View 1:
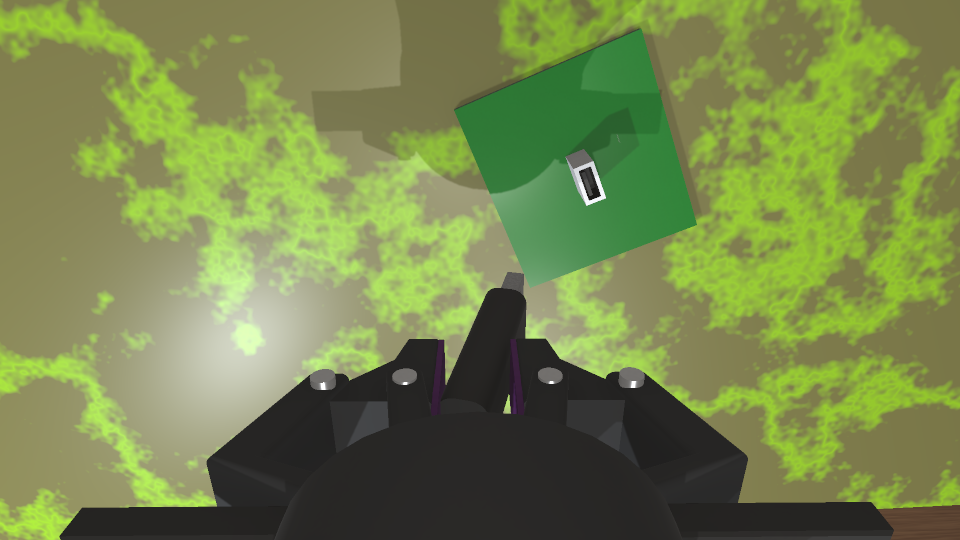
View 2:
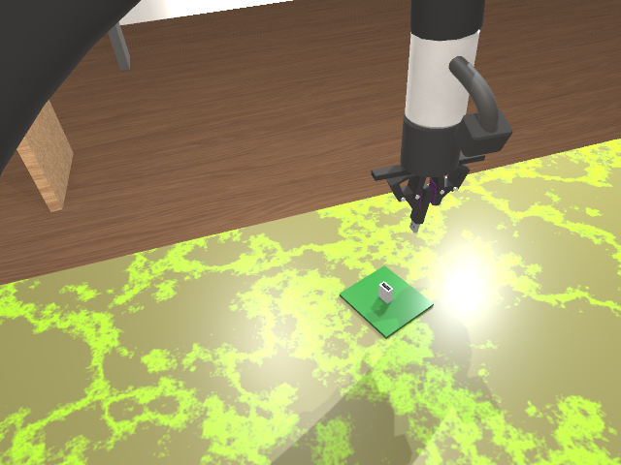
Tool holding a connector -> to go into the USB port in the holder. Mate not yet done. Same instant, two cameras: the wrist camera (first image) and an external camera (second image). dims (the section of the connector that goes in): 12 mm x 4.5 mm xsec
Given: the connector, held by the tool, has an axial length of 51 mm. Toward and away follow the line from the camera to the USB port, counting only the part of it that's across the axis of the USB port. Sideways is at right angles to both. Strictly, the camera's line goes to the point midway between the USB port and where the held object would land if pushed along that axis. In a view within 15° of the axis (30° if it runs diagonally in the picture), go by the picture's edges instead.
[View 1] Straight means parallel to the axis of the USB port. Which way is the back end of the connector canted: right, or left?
It's canted left.

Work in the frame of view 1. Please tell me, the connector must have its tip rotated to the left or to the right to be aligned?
To the left.

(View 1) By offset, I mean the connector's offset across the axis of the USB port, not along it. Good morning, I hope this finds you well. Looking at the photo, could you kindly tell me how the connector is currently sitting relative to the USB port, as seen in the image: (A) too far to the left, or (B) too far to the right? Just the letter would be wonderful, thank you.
A

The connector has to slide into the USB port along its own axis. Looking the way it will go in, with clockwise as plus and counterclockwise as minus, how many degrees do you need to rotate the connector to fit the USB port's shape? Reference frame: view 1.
-23°
